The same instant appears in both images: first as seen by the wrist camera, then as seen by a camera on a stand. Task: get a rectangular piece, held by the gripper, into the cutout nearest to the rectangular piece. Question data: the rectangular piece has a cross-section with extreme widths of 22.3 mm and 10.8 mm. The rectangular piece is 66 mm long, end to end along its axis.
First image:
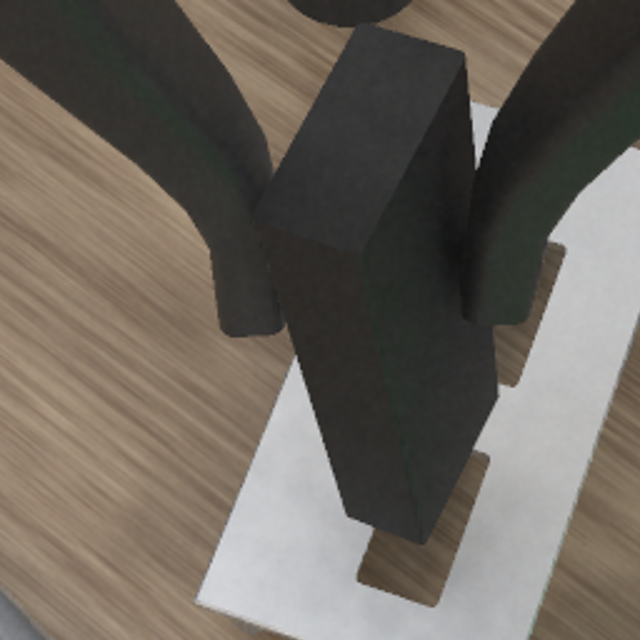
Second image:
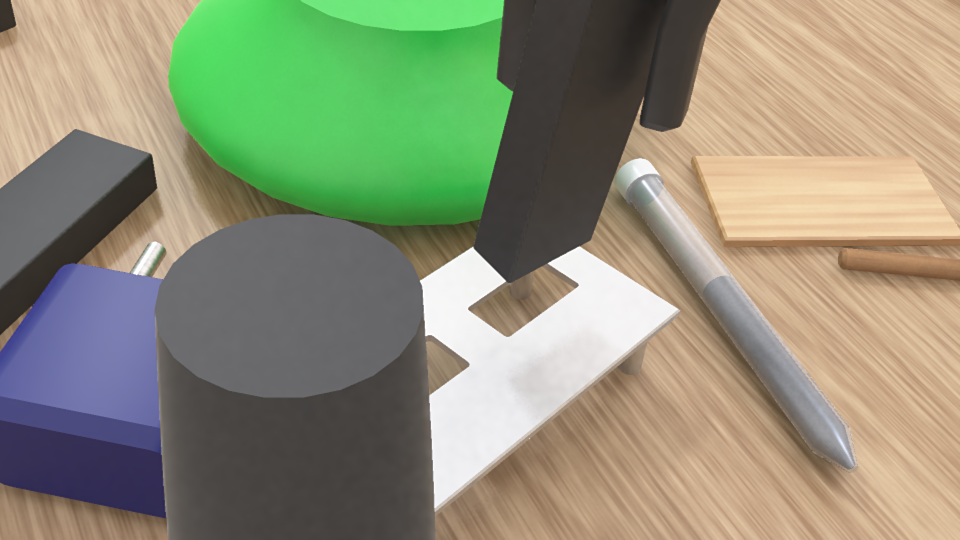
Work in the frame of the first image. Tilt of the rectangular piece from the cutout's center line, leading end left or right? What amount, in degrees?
8° right

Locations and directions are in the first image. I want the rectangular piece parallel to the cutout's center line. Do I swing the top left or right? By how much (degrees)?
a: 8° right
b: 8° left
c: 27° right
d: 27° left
a

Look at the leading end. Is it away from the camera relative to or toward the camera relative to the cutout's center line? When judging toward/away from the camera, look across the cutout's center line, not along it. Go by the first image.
away

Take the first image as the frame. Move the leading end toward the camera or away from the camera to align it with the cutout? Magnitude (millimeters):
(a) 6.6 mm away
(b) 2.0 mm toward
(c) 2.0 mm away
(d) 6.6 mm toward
b

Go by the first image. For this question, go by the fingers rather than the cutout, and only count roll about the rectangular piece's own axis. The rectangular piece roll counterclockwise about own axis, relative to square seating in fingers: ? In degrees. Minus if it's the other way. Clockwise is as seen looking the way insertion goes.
-28

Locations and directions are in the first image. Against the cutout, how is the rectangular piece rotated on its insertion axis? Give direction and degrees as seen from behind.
Clockwise 6°

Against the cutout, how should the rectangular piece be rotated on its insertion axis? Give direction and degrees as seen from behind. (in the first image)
Anticlockwise 6°

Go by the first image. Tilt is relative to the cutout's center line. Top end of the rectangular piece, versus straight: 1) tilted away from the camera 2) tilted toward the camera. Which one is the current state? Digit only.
1

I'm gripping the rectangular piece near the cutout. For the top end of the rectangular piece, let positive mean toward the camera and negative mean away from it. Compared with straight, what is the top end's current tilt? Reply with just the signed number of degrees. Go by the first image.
-2
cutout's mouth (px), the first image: [423, 517]
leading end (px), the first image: [422, 453]
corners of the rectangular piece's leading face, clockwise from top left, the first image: [421, 364], [501, 392], [424, 547], [343, 515]
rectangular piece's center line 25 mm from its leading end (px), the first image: [403, 355]
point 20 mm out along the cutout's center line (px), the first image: [431, 458]
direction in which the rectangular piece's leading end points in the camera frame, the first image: [0.20, 0.35, 0.91]
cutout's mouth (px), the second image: [524, 296]
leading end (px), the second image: [533, 243]
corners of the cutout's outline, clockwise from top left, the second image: [465, 308], [539, 258], [580, 284], [507, 338]
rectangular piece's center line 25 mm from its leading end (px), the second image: [563, 146]
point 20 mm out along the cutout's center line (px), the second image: [534, 221]
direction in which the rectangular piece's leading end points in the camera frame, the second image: [-0.18, 0.66, 0.73]
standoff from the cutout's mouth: 16.4 mm
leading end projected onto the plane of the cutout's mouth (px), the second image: [524, 304]
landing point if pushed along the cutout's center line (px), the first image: [416, 502]
